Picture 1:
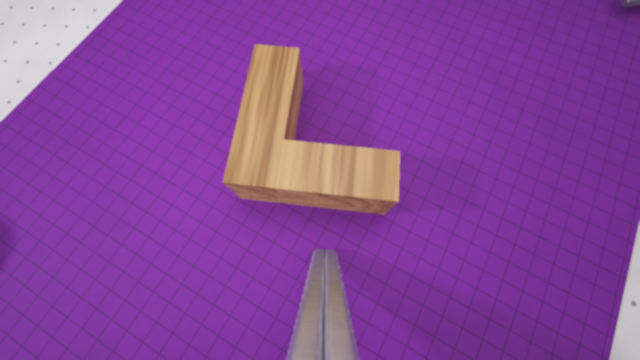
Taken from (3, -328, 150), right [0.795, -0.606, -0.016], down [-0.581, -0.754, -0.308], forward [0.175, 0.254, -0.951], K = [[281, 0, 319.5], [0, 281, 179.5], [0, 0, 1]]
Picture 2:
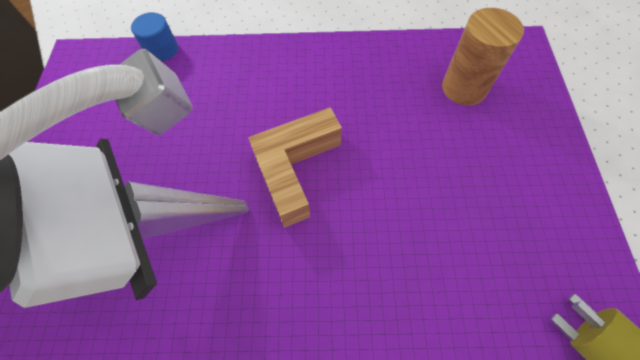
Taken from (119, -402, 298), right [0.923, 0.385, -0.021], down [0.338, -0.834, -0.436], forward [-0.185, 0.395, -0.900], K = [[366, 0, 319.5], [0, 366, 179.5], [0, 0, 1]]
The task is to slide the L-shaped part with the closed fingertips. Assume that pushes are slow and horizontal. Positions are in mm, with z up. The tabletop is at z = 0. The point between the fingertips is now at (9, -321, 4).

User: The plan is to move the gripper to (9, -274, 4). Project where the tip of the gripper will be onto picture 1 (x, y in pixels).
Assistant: (272, 182)

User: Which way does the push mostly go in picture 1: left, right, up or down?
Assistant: up

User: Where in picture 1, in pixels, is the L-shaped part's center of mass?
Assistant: (296, 146)

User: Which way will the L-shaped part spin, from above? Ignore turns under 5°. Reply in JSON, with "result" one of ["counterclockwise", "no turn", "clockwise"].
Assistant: {"result": "clockwise"}
